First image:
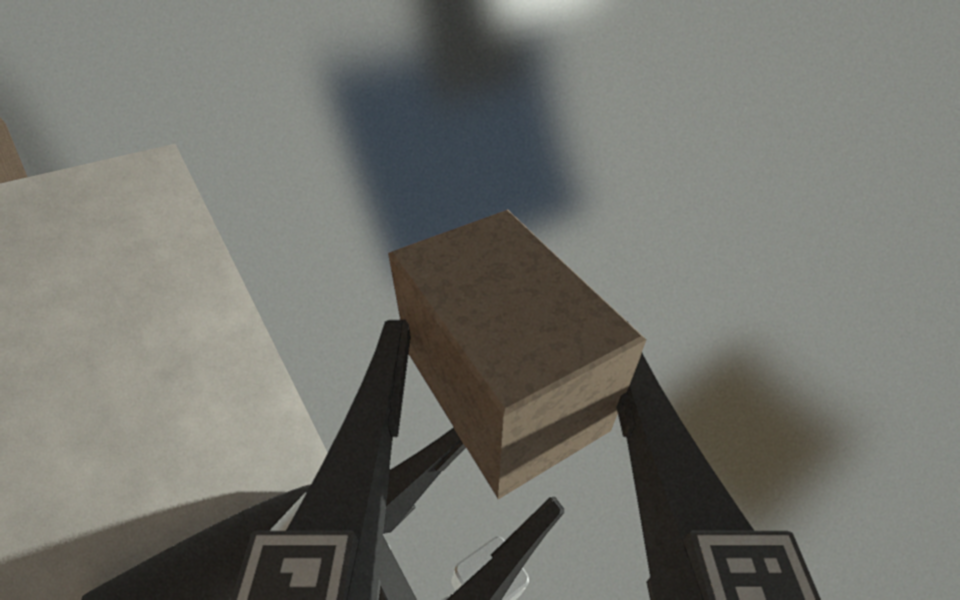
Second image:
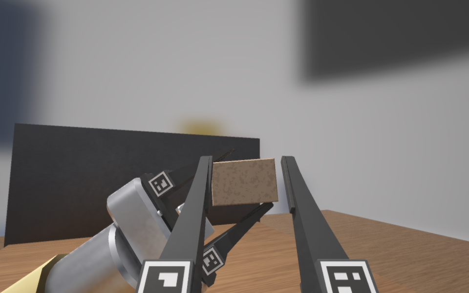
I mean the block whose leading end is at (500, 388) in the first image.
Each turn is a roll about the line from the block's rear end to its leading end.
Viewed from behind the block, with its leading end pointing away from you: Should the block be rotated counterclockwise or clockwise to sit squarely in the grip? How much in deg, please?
Clockwise, 31 degrees
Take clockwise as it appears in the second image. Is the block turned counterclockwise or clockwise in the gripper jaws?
Clockwise
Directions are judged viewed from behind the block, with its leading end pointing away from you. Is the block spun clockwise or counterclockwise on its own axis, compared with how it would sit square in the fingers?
Counterclockwise
